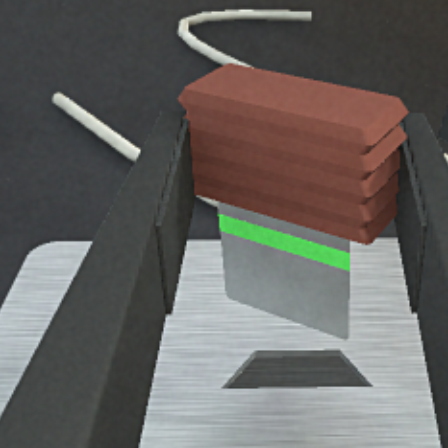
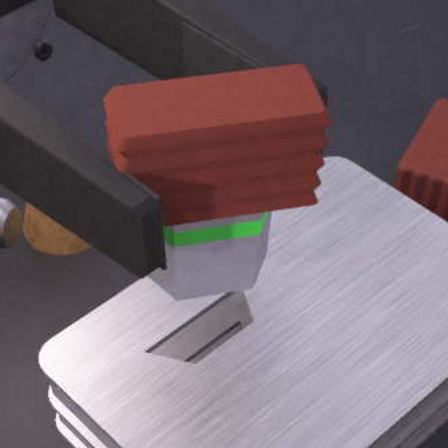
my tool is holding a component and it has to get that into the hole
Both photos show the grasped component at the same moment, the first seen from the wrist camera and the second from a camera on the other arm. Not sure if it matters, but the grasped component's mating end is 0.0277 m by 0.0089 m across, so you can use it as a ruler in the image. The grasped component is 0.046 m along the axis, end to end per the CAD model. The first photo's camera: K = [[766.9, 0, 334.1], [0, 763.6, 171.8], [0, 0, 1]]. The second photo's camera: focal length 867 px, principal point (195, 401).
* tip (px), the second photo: (209, 280)
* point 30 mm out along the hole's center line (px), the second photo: (208, 234)
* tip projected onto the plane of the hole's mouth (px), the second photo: (210, 329)
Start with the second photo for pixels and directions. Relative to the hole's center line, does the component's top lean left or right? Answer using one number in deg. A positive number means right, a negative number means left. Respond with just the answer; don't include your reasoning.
2
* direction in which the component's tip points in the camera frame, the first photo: [0.00, 0.87, 0.49]
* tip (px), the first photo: (296, 306)
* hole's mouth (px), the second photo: (209, 329)
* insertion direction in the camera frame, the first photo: [-0.02, 0.86, 0.51]
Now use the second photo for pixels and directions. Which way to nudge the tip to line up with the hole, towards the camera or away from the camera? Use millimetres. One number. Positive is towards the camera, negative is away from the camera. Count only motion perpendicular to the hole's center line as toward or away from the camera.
0
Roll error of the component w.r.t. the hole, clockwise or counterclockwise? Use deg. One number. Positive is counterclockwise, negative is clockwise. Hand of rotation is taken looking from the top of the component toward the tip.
-30
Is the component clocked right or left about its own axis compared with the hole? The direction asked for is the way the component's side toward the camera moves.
left
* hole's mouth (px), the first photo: (297, 368)
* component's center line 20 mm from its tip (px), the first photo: (294, 221)
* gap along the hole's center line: 17 mm
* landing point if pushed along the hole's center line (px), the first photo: (297, 367)
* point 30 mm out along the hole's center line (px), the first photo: (296, 253)
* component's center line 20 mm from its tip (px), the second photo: (212, 211)
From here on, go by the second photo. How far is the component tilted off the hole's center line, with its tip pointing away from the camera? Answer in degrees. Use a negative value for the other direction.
1
